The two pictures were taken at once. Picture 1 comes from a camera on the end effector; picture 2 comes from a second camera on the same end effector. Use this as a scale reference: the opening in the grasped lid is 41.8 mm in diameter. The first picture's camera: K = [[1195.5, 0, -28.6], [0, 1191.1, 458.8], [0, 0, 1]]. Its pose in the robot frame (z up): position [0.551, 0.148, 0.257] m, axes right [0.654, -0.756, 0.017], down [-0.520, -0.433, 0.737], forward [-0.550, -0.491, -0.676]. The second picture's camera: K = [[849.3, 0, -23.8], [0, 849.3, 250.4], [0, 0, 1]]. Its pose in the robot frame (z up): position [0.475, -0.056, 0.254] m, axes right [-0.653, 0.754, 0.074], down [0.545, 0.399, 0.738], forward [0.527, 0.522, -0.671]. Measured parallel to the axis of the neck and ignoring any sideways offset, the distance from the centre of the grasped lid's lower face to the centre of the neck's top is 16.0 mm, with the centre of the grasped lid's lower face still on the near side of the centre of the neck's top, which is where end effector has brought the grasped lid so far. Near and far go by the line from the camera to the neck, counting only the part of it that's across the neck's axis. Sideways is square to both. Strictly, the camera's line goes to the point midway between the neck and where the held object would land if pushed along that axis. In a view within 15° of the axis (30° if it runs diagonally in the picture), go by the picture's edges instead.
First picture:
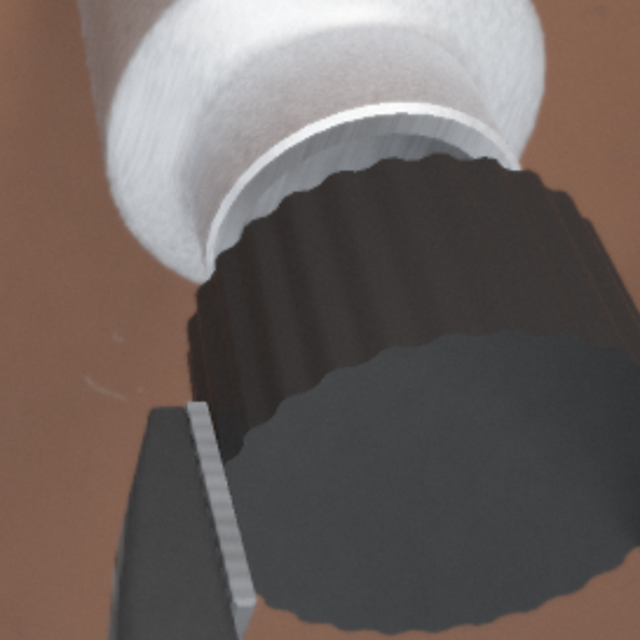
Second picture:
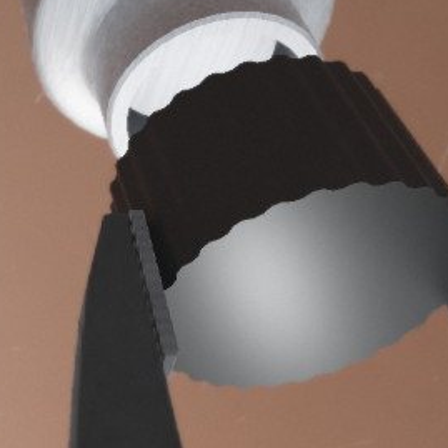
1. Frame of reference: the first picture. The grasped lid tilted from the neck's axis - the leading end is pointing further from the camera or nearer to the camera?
Further
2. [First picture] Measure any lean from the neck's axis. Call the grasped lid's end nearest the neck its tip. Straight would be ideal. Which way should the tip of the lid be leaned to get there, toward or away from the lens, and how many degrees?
Toward the lens, 2°
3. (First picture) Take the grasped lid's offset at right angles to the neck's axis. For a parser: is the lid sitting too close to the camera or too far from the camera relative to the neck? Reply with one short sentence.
It is too close to the camera.
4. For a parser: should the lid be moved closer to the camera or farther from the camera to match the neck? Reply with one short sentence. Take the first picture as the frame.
It should be moved farther from the camera.
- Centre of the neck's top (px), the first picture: (363, 245)
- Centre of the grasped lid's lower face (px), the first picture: (388, 325)
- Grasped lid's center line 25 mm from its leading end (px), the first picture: (436, 483)
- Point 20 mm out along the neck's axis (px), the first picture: (404, 351)
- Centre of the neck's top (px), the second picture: (216, 110)
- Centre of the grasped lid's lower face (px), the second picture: (246, 171)
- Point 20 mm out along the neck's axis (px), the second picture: (247, 186)
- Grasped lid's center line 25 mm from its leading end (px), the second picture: (302, 284)
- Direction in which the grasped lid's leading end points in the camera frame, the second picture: [-0.13, -0.74, 0.66]
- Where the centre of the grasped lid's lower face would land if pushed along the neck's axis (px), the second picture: (221, 112)
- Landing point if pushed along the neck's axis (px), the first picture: (356, 242)
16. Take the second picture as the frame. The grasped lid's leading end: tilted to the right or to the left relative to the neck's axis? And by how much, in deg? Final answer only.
Left, 2°
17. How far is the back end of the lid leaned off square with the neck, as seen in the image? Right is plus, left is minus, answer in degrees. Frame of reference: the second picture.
2°
